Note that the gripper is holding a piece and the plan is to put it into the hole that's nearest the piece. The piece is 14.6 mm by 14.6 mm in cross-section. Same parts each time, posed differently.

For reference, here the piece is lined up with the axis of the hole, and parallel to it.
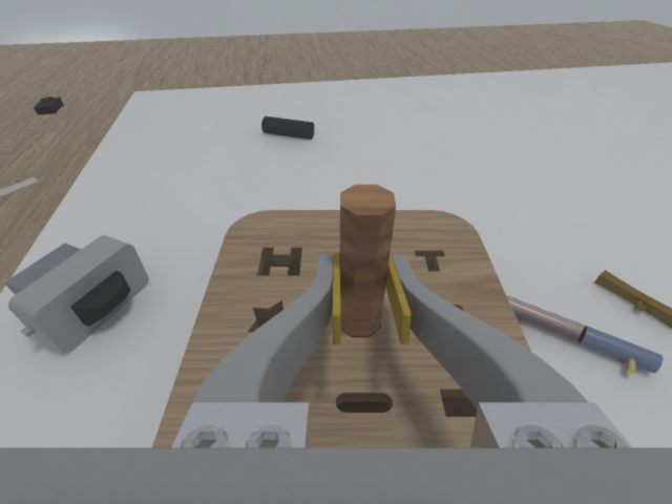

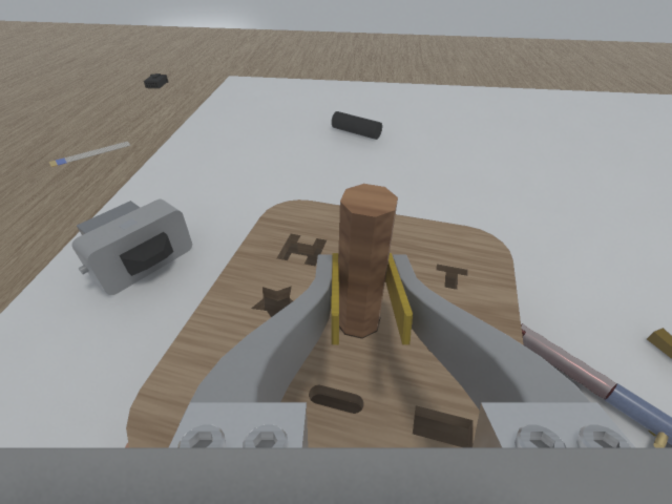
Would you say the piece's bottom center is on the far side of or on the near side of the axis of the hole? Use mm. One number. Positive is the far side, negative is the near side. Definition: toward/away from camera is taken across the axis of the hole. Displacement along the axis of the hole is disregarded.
0
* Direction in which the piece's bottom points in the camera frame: [-0.02, 0.74, 0.67]
